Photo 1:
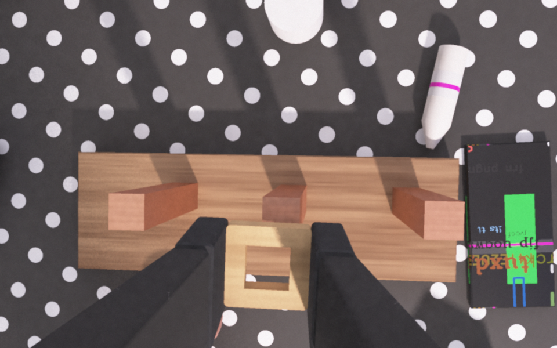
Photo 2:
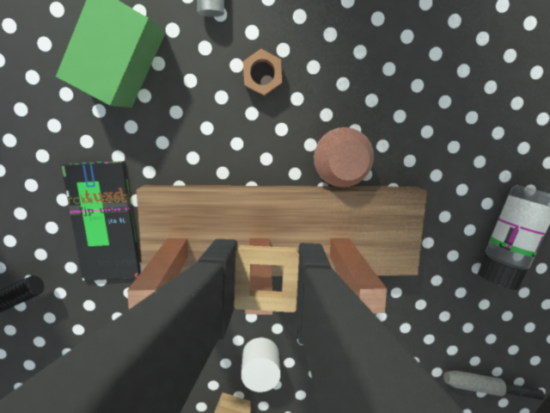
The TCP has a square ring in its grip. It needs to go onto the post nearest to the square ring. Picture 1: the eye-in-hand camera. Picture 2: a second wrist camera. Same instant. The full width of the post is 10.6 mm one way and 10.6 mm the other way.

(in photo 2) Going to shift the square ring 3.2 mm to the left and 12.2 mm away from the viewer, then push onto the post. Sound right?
Not yet. Tilt the square ring's back end 4° to the right and 6° away from the viewer, pivoting on its leading end. Then make that move, and slide it straight on.
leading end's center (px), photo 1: (268, 261)
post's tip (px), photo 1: (280, 216)
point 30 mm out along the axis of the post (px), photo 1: (269, 232)
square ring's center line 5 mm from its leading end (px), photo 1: (267, 267)
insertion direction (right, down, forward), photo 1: [0.09, -0.03, 1.00]
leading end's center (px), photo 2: (266, 275)
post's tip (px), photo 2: (258, 302)
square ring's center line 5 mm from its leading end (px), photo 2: (266, 280)
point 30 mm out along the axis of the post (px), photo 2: (258, 349)
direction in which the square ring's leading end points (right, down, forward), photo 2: [0.02, -0.13, 0.99]
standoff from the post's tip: 2.8 mm
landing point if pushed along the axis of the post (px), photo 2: (266, 272)
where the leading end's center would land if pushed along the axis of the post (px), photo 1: (269, 259)
